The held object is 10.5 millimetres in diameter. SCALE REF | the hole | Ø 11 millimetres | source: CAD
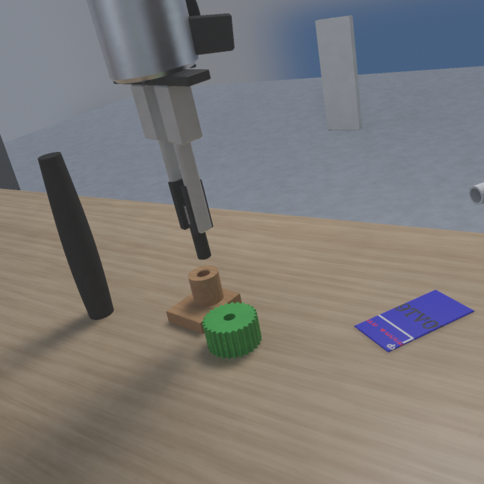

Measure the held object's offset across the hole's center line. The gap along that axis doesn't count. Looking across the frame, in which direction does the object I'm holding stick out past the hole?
To the right.
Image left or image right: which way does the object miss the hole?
Image right
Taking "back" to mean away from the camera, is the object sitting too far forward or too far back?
too far forward
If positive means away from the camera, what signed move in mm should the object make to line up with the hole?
+26.3 mm
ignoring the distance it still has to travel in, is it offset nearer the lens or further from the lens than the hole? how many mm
nearer the lens, 26.3 mm
